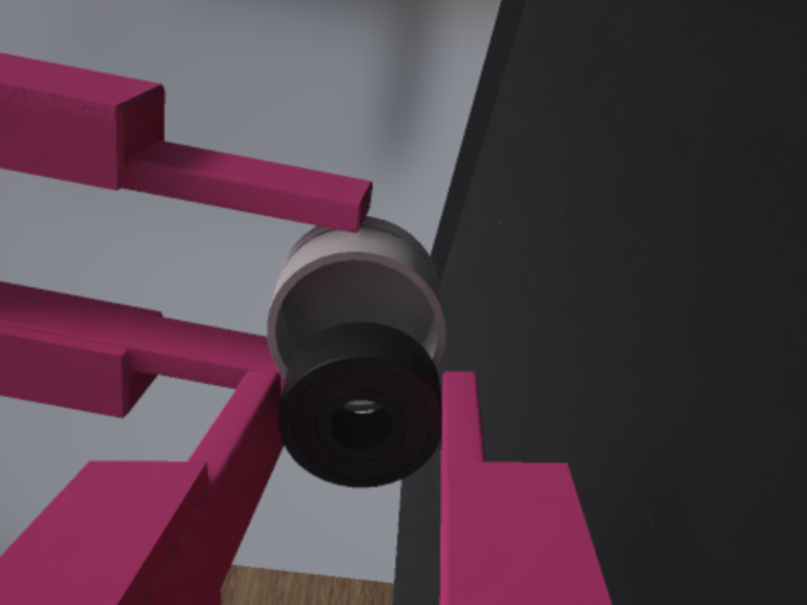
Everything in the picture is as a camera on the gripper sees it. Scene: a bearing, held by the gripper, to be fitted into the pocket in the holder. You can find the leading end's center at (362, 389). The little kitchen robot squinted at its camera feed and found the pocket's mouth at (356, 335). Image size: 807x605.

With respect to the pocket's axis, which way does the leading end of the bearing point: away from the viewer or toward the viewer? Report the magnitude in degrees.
3.9° toward

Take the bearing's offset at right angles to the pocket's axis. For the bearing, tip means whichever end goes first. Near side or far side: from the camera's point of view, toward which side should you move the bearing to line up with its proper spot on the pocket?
Near side

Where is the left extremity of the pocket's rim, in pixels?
(275, 331)

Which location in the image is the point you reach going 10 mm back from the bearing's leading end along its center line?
(361, 416)

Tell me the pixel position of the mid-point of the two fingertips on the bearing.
(362, 409)

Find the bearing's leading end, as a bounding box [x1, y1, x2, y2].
[284, 322, 438, 449]

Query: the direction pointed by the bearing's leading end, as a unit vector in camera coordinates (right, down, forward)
[-0.06, -0.54, 0.84]

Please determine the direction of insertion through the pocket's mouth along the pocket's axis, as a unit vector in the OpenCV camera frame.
[-0.06, -0.48, 0.87]

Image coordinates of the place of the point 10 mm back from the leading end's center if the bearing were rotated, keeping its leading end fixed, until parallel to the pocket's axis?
(361, 414)

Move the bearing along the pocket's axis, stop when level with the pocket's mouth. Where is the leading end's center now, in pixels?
(362, 385)

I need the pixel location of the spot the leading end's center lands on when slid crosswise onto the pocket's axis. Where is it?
(356, 338)

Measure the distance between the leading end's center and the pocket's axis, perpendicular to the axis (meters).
0.0119

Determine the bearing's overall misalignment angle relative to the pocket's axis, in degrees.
3.9
